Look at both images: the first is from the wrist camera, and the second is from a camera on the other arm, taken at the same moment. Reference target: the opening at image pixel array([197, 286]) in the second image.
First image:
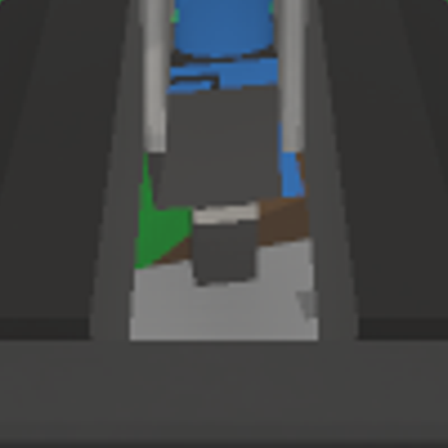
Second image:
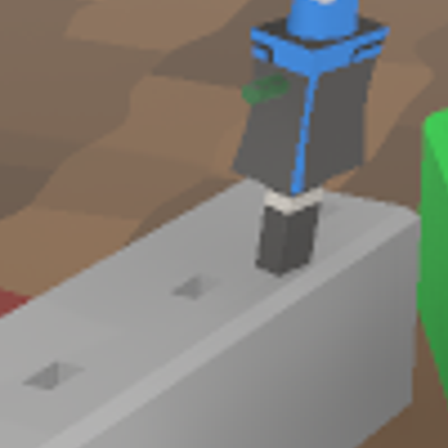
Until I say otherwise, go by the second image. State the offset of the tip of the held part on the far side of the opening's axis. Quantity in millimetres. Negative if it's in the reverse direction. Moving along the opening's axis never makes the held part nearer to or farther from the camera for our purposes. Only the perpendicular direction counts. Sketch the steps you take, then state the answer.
The second image: tip at (283, 265), opening at (197, 286)
The first image: tip at (224, 273), opening at (331, 300)
Let g be the gap along the axis, d the offset away from the second image's camera, and s the offset to the right in the second image
s ≈ 9.5 mm
In the second image it looks 2.5 mm out along the axis: 0.93 g + 0.36 d - 0.01 s = 2.5
In the first image it looks 0.9 mm out along the axis: 0.67 g - 0.59 d + 0.45 s = 0.9
Solving: g = 0.4 mm, d = 6.2 mm
Final answer: 6.2
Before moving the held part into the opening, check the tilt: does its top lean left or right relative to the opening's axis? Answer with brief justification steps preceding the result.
Tip at (283, 265)
20 mm back along its center line: (310, 95)
If it were straight, that would be at (287, 90)
The difference has a component of 23.1 px right
At about 9.23 px/mm, that's 23.1 / 9.23 = 2.5 mm
Its top leans asin(2.5 / 20) = 7° that way, so its tip points left
Final answer: Right
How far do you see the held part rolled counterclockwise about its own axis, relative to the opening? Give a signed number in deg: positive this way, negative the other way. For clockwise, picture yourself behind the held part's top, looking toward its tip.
-6
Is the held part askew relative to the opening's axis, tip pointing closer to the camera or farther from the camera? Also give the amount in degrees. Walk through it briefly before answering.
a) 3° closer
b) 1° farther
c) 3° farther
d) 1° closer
If it were straight, the held part would be seen about 70° from end-on
It's seen about 67° from end-on
Its top leans 70 - 67 = 3° closer to the camera, so its tip points farther from the camera
Final answer: c
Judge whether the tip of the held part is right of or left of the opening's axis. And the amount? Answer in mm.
Right, 9.5 mm
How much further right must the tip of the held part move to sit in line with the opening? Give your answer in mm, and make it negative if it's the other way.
-9.5
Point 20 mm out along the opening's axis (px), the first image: (347, 149)
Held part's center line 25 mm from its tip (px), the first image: (224, 63)
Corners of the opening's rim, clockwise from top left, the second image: (168, 292), (198, 274), (226, 280), (195, 299)
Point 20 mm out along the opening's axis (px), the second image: (198, 108)
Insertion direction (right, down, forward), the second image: [-0.04, 0.87, 0.48]
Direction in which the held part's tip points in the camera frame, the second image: [-0.17, 0.84, 0.51]
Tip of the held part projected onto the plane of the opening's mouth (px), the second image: (283, 268)
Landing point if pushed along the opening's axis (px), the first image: (223, 276)
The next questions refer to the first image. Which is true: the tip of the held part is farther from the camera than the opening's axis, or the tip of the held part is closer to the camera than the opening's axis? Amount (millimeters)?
Farther, 1.4 mm
